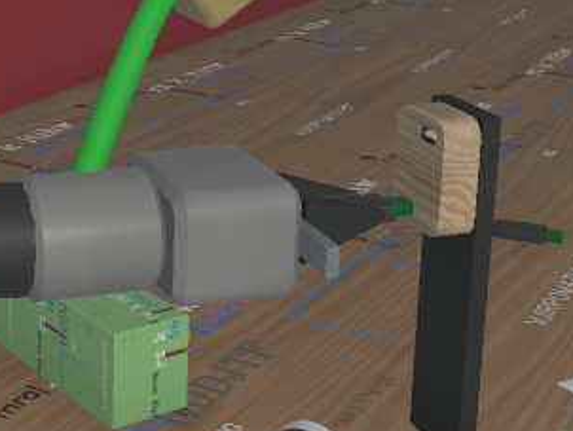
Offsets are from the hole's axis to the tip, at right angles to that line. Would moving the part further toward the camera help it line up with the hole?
Yes
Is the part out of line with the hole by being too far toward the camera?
No
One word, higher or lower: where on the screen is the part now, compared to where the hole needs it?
lower
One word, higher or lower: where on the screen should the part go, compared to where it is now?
higher
